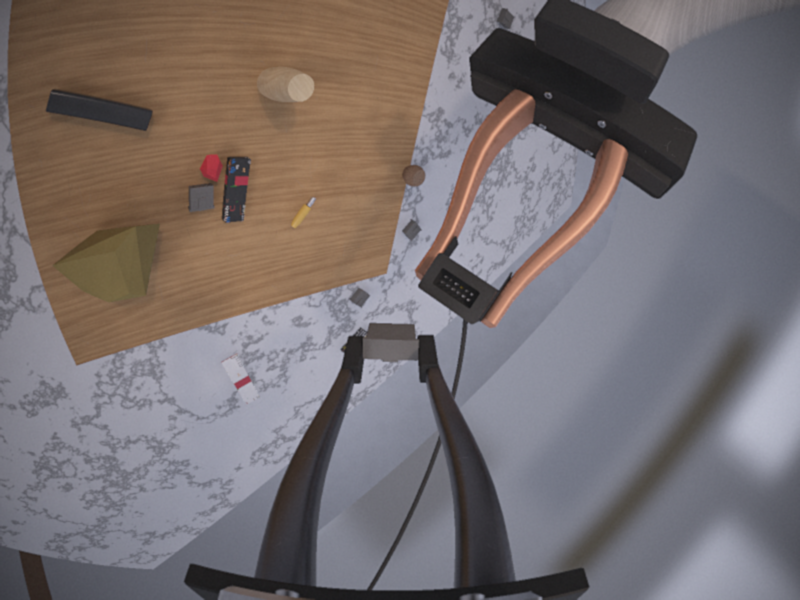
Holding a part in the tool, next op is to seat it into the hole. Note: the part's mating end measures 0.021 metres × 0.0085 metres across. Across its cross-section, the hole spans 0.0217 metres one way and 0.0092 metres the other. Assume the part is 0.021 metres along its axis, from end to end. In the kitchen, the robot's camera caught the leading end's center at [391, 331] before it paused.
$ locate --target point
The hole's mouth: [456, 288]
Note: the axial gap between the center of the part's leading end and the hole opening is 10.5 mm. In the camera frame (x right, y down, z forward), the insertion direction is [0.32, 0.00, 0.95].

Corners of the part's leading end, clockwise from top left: [368, 322], [414, 323], [414, 340], [368, 339]
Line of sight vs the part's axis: 21°
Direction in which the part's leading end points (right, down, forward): [0.00, -0.28, 0.96]
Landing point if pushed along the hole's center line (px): [399, 330]
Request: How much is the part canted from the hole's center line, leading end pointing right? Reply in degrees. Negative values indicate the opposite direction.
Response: -18
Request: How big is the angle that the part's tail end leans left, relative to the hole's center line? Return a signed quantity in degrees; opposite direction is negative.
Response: -18
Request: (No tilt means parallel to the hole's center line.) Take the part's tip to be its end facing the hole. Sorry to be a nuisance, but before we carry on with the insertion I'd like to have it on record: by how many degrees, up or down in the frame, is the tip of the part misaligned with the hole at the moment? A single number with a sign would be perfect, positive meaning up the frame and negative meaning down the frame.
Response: +17°
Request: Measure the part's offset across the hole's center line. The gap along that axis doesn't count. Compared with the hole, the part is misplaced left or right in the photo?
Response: Left
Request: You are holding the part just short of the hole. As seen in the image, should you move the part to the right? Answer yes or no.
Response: Yes
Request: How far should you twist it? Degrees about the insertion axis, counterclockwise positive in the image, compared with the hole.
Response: -29
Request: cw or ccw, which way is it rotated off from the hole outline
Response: ccw
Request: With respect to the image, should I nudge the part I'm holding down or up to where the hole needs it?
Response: up
